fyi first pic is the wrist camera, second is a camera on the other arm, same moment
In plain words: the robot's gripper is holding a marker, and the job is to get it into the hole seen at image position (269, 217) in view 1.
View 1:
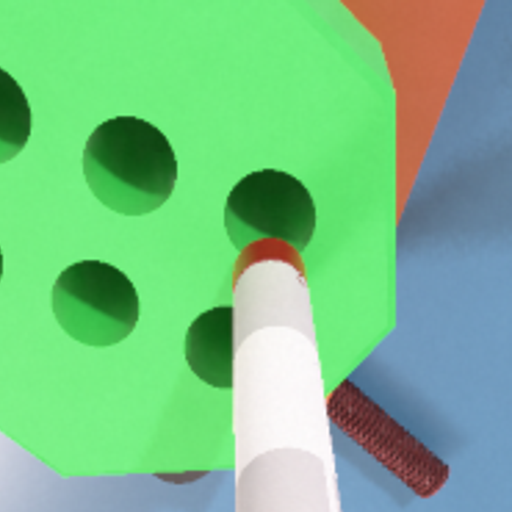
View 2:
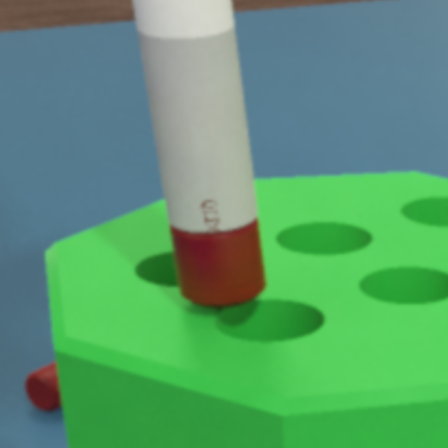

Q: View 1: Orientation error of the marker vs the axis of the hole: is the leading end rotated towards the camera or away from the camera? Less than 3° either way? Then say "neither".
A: neither
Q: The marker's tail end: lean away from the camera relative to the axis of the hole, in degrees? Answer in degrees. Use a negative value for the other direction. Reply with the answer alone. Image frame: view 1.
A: 1
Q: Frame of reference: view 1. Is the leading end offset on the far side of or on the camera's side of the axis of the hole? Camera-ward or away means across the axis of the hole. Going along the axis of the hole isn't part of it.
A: Far side
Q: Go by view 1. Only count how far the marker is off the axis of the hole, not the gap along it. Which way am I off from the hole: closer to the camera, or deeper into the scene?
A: Deeper into the scene.
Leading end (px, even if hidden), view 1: (269, 272)
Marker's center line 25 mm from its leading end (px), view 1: (274, 334)
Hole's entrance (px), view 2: (270, 320)
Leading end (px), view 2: (224, 293)
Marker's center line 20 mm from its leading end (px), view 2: (203, 151)
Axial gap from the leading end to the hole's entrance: 1.8 mm
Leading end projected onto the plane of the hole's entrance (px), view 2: (225, 305)
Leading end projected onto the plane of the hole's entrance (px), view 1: (269, 268)
